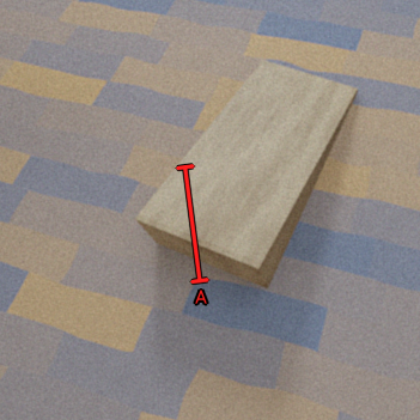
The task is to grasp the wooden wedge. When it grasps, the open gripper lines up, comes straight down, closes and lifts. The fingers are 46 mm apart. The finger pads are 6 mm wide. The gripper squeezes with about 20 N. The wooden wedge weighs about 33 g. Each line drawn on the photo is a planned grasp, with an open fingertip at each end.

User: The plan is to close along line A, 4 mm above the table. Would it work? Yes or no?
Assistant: No
